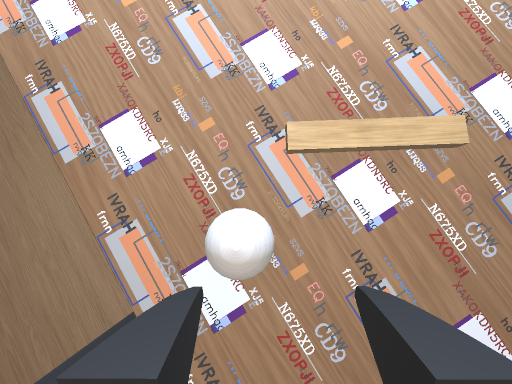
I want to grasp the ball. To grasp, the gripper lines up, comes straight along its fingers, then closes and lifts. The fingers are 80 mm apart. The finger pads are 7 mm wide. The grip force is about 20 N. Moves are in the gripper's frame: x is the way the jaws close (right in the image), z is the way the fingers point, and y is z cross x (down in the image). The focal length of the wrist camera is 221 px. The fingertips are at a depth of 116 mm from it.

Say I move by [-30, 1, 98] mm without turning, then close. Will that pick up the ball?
No.
